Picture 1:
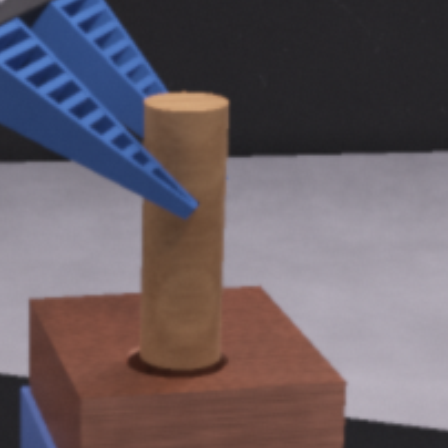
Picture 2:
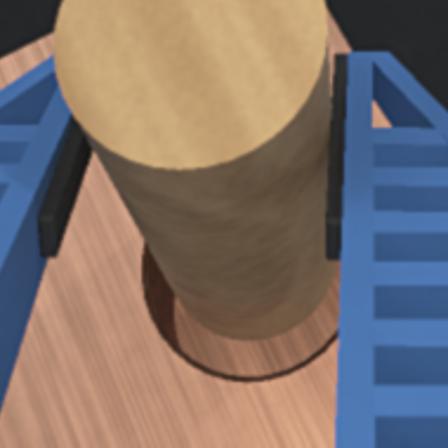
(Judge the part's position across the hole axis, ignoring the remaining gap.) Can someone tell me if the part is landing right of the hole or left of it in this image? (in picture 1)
It's landing right of it.
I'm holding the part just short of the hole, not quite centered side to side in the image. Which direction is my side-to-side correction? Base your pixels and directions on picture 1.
Leftward.
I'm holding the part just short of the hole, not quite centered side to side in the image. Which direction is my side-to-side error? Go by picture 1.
Rightward.
